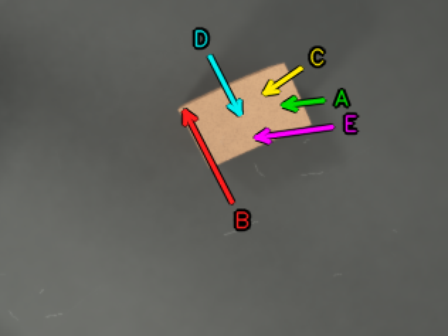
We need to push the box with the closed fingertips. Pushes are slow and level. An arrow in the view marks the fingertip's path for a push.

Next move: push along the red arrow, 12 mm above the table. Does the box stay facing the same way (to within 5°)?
No.
